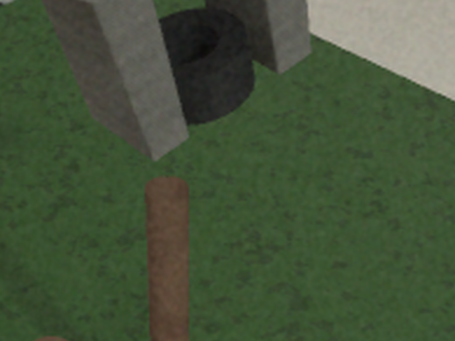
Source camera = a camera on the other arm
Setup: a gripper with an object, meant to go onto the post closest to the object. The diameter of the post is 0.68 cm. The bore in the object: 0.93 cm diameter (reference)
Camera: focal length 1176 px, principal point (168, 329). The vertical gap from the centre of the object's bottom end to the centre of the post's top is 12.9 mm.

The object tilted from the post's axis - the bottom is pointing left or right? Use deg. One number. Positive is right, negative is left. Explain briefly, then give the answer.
Bottom at (198, 88)
10 mm back along its center line: (185, 34)
If it were straight, that would be at (198, 28)
The difference has a component of 13.3 px left
At about 6.81 px/mm, that's 13.3 / 6.81 = 2.0 mm
Its rear end leans asin(2.0 / 10) = 12° that way, so its bottom points right
So: 12
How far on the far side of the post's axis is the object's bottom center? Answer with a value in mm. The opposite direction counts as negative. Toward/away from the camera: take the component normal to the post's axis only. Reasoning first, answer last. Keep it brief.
Bottom at (198, 88), post at (166, 188)
Gap along the axis ≈ 12.9 mm
Pushed straight on, it lands at (198, 160)
Its miss has a component of 28.0 px farther from the camera
Scale that way ≈ 3.58 px/mm
Offset = 28.0 / 3.58 = 7.8 mm
So: 7.8
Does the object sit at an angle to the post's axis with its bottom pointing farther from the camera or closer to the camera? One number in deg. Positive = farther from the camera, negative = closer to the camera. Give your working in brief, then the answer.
If it were straight, the object would be seen about 60° from end-on
It's seen about 53° from end-on
Its rear end leans 60 - 53 = 7° closer to the camera, so its bottom points farther from the camera
So: 7
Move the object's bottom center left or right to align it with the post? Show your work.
Bottom at (198, 88), post at (166, 188)
Gap along the axis ≈ 12.9 mm
Pushed straight on, it lands at (198, 160)
Its miss has a component of 32.2 px right
Scale that way ≈ 6.35 px/mm
Offset = 32.2 / 6.35 = 5.1 mm
So: left
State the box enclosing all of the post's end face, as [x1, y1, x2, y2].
[144, 175, 188, 201]
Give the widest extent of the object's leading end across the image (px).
114 px
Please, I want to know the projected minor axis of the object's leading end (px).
70 px
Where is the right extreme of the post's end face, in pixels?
(188, 188)
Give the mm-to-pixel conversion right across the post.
6.4
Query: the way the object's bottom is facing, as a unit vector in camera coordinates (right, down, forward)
[0.21, 0.64, 0.74]
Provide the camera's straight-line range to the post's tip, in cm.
18.4 cm
